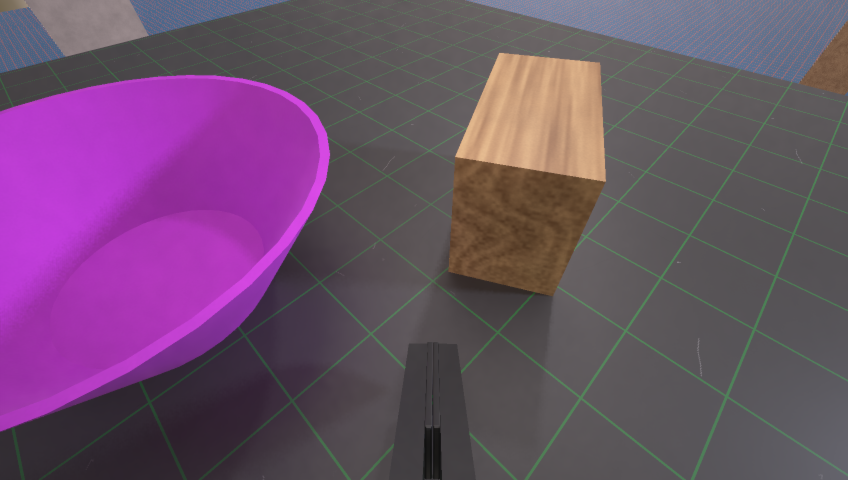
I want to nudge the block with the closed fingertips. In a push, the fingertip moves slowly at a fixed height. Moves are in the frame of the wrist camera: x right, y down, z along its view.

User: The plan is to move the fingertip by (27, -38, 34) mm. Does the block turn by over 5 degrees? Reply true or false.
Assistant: false

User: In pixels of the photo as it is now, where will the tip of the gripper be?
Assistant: (492, 244)

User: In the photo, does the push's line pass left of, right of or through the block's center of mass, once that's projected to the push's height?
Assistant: Through it
